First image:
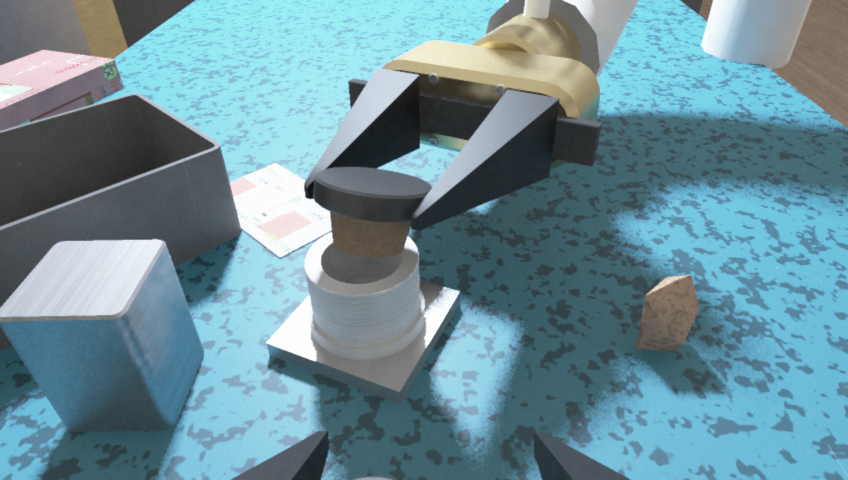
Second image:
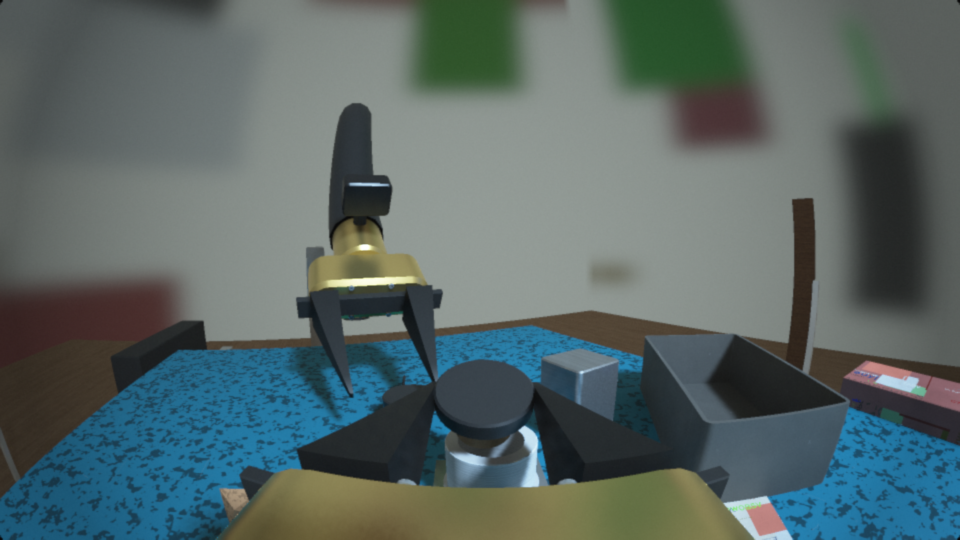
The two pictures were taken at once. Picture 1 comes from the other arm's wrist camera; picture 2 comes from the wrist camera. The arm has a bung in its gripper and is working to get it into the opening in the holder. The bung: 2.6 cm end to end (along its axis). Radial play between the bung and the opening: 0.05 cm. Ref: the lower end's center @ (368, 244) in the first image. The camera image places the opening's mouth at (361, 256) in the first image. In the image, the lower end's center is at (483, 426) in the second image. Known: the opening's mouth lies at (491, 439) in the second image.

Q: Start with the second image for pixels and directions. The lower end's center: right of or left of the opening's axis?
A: left
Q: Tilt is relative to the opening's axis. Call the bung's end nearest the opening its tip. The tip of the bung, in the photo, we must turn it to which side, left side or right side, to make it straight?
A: right
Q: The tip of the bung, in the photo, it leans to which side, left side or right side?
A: left
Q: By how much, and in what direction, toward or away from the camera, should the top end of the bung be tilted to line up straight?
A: 20.0° away from the camera
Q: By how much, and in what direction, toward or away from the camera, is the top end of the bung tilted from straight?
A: 20.0° toward the camera
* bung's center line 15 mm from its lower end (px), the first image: (372, 207)
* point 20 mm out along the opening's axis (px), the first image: (357, 215)
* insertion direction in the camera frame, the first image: [0.01, 0.80, 0.60]
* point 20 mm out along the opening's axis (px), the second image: (491, 403)
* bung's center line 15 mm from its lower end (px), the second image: (484, 405)
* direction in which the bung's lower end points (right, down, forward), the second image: [-0.01, 0.92, 0.38]
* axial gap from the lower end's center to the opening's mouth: 7 mm
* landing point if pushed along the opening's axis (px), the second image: (483, 439)
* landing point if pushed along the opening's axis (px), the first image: (369, 259)
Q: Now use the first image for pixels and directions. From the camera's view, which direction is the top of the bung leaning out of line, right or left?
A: Right
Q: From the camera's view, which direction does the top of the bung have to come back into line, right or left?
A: Left
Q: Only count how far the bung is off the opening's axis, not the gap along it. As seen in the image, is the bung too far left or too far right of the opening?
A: Too far right
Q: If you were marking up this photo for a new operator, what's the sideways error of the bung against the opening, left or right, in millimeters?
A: Right, 3 mm
